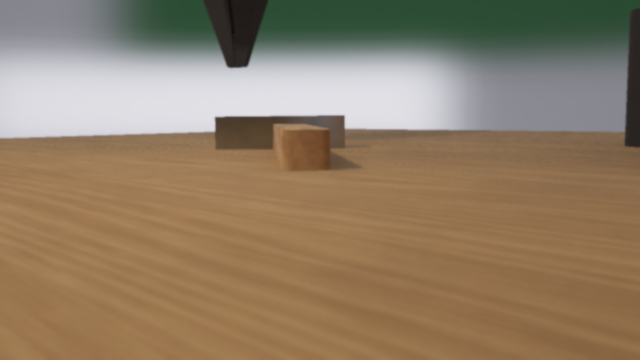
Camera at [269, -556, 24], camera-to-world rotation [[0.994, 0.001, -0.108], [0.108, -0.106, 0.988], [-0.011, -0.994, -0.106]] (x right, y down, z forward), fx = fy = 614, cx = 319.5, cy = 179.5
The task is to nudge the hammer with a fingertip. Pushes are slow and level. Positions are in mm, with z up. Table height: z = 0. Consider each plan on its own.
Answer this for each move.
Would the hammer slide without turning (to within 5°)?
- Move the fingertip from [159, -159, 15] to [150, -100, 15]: No.
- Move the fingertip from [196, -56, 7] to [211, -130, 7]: No.
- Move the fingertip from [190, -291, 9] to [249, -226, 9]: No.
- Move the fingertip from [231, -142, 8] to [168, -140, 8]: No.
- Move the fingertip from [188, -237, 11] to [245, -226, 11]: No.
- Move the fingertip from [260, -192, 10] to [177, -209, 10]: No.
